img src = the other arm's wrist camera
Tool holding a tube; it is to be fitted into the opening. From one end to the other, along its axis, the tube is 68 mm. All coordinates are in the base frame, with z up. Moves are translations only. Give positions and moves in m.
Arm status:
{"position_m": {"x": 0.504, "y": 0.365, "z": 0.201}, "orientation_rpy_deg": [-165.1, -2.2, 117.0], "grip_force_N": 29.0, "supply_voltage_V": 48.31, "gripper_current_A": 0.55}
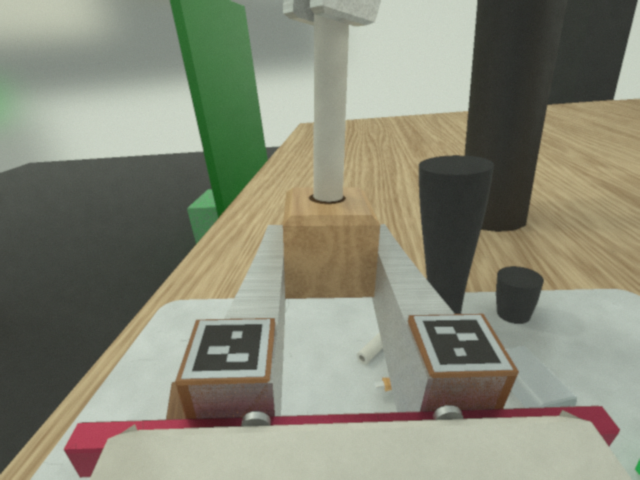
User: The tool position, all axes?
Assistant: {"x": 0.504, "y": 0.365, "z": 0.201}
